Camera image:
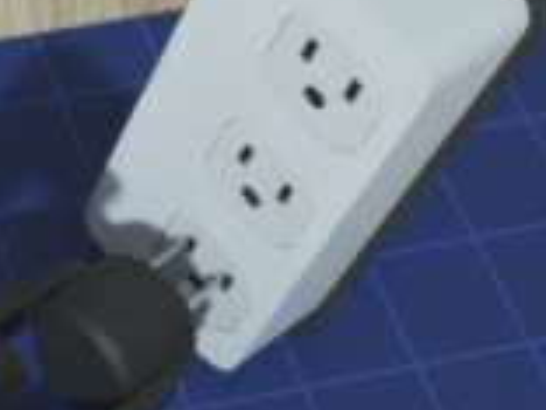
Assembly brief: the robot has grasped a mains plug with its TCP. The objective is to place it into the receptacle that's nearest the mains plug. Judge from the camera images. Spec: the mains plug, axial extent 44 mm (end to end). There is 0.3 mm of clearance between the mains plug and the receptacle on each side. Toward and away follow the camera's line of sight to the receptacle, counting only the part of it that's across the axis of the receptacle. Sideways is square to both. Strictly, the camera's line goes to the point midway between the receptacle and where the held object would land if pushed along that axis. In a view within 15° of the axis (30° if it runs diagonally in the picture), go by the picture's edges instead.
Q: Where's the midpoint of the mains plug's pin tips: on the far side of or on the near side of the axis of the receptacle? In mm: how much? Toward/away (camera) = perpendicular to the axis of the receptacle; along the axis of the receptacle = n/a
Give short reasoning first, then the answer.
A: Tip at (195, 273), receptacle at (202, 272)
Gap along the axis ≈ 1.6 mm
Pushed straight in, it lands at (199, 269)
Its miss has a component of 0.3 px to the far side
Scale that way ≈ 2.03 px/mm
Offset = 0.3 / 2.03 = 0.1 mm
Answer: 0.1 mm to the far side
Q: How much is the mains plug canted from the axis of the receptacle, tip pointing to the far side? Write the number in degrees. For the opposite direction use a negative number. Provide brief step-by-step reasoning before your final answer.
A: If it were straight, the mains plug would be seen about 59° from end-on
It's seen about 58° from end-on
Its rear end leans 59 - 58 = 1° to the near side, so its tip points to the far side
Answer: 1
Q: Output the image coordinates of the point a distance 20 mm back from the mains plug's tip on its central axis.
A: (141, 314)
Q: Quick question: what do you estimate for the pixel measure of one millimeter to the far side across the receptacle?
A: 2.0
